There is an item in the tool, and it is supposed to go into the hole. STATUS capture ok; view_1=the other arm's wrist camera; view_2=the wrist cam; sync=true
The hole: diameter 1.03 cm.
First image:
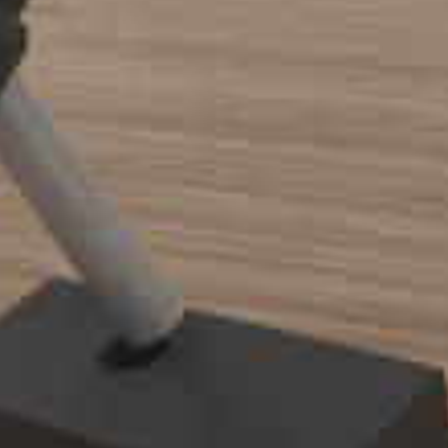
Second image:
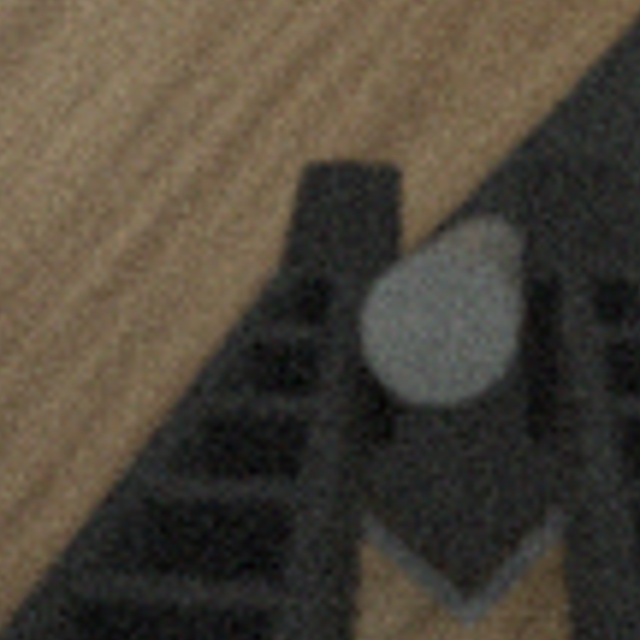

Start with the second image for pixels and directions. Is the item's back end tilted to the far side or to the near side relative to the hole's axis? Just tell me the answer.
Near side

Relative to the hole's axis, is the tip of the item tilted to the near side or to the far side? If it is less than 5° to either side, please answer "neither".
Far side

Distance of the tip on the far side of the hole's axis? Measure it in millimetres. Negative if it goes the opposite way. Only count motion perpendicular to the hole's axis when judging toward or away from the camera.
4

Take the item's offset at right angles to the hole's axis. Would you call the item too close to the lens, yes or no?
No

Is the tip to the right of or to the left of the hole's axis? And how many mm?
Left, 3 mm

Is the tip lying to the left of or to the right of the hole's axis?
Left
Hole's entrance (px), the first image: x=133, y=351
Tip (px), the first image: x=156, y=324
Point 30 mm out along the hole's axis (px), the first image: x=82, y=162
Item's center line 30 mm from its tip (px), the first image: x=38, y=158
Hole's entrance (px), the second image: x=512, y=295
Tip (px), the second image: x=485, y=259
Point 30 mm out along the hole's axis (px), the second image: x=521, y=215
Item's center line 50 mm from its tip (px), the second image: x=464, y=290
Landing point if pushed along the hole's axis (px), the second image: x=485, y=263
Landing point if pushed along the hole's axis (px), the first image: x=158, y=334
